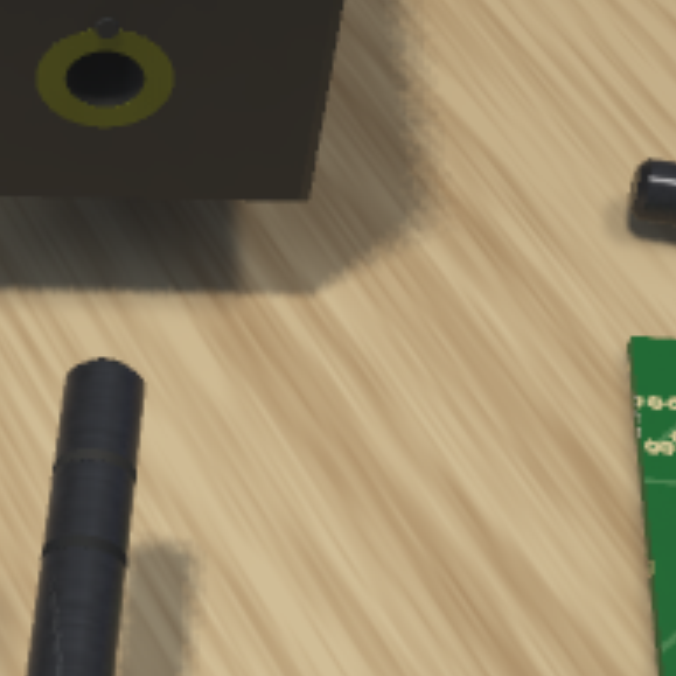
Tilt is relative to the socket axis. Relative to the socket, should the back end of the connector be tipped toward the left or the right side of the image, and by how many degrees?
Toward the right side, 5.7 degrees

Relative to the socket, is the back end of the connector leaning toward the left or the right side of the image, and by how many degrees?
Toward the left side, 5.7 degrees
